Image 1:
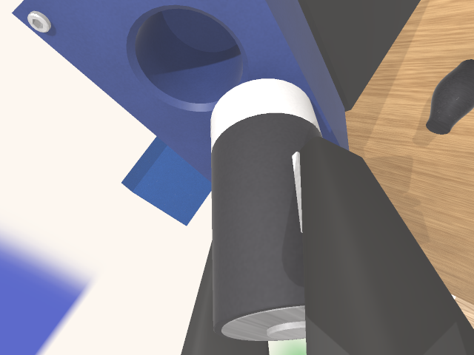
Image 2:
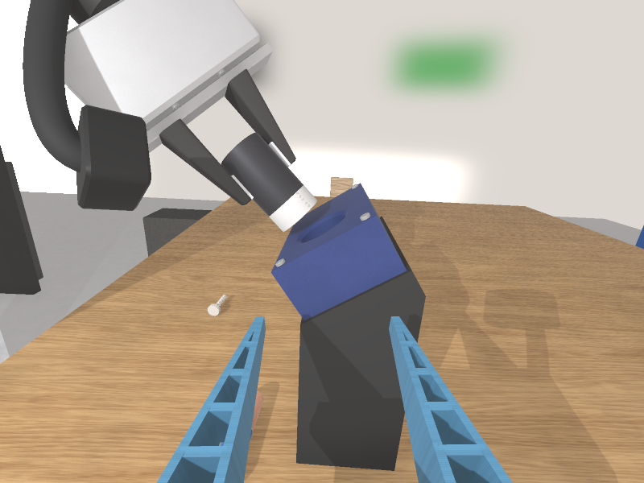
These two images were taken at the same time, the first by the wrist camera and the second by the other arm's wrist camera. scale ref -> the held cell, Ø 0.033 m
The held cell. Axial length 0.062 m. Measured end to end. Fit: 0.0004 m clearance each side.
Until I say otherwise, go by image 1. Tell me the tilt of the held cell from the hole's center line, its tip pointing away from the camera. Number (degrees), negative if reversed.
7
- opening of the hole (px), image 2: (321, 226)
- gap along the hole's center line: 8.4 mm

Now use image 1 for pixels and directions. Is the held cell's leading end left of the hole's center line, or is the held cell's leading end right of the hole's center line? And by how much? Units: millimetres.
right, 26.1 mm

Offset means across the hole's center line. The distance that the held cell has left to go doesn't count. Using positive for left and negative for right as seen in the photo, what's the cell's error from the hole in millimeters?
-26.1 mm
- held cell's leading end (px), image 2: (300, 216)
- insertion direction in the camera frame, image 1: [0.11, -0.83, 0.54]
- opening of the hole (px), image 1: (188, 67)
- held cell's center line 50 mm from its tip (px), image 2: (250, 161)

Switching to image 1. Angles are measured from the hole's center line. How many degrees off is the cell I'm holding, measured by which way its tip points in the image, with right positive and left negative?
-9°

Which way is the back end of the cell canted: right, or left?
It's canted right.
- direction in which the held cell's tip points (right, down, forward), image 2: [0.66, 0.72, 0.20]
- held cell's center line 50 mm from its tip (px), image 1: (286, 273)
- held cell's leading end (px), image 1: (261, 121)
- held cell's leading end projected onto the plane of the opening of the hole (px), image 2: (306, 226)
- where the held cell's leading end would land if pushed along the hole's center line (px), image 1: (263, 103)

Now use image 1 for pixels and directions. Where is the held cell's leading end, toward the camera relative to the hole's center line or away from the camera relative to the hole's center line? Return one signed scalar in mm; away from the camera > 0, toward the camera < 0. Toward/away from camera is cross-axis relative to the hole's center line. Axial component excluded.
8.0
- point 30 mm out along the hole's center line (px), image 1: (164, 141)
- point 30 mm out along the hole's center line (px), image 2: (296, 185)

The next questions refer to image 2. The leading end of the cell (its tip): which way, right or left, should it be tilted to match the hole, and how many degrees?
Left, 11°

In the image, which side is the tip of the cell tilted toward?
Right

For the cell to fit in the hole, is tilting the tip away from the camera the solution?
Yes

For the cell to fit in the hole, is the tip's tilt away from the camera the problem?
No
